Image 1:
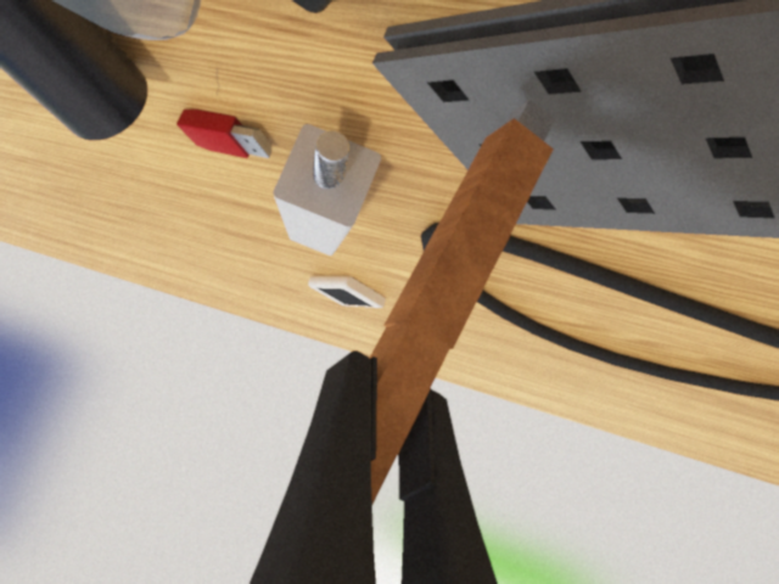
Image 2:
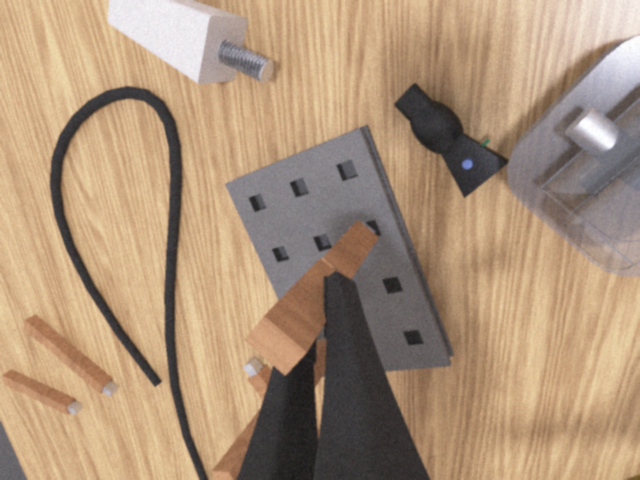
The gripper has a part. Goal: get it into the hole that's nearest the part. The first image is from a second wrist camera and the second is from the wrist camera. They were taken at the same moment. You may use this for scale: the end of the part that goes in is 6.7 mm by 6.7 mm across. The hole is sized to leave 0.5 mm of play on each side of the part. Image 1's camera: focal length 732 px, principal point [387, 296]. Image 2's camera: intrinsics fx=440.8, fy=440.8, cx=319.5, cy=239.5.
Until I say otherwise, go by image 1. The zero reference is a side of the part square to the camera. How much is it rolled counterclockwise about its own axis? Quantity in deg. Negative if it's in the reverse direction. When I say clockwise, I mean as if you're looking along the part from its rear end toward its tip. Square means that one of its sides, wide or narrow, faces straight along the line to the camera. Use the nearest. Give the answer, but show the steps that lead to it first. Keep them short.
Across its tip, its midline runs from [520, 104] to [546, 124]
Square to the camera, that would run from [518, 107] to [548, 122]
So it's rolled about 19° clockwise
=> -19

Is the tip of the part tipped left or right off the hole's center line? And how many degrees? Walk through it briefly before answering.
Tip at [533, 114]
50 mm back along its center line: [424, 323]
If it were straight, that would be at [452, 342]
The difference has a component of 32.2 px left
At about 5.48 px/mm, that's 32.2 / 5.48 = 5.9 mm
Its rear end leans asin(5.9 / 50) = 7° that way, so its tip points right
=> 7° right

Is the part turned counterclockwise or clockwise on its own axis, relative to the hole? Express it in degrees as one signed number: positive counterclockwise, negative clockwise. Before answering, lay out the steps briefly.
Across its tip, its midline runs from [520, 104] to [546, 124]
Matched to the hole, that would run from [527, 103] to [539, 126]
So it's rolled about 31° counterclockwise
=> 31

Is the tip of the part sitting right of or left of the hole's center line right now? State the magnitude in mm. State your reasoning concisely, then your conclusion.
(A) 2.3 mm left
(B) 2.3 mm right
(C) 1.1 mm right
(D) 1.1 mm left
Tip at [533, 114], hole at [557, 81]
Gap along the axis ≈ 8.8 mm
Pushed straight in, it lands at [546, 78]
Its miss has a component of 11.5 px left
Scale that way ≈ 4.92 px/mm
Offset = 11.5 / 4.92 = 2.3 mm
=> A

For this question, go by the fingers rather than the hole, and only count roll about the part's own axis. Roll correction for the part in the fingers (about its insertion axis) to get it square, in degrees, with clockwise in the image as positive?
13°

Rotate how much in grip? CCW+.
-13°

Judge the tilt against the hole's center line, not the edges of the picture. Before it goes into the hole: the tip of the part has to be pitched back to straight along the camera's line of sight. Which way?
Toward the lens
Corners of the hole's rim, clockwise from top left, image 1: [533, 71], [567, 68], [582, 92], [548, 94]
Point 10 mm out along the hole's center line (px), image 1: [543, 123]
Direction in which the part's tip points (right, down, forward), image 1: [0.46, -0.83, 0.31]
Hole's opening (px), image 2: [370, 229]
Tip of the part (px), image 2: [364, 232]
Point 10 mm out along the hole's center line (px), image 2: [362, 238]
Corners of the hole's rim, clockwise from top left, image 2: [359, 223], [375, 219], [381, 235], [365, 239]
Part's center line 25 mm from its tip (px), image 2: [349, 251]
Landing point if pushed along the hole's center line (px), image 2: [371, 224]

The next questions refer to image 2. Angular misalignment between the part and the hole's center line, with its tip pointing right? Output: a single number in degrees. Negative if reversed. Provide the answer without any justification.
-6

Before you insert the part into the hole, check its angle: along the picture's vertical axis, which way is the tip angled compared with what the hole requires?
Down
